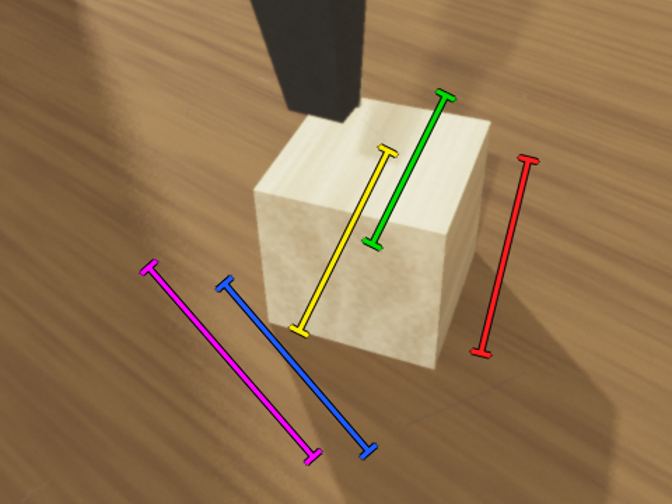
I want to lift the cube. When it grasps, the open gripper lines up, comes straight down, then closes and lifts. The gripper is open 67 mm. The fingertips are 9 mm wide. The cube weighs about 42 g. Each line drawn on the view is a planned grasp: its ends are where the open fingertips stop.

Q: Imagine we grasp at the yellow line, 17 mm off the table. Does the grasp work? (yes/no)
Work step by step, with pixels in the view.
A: Open fingertips: (299, 331) and (388, 150)
Way in: clear.
The fingers overlap it by 24 mm from their tips.
Width at the pads: 41 mm
Once gripped, the pads press on it head-on.
Weight: about 42 g
Center of mass: (377, 223), 7 mm horizontally from the middle of where it's gripped
The pads can hold that.
Answer: yes
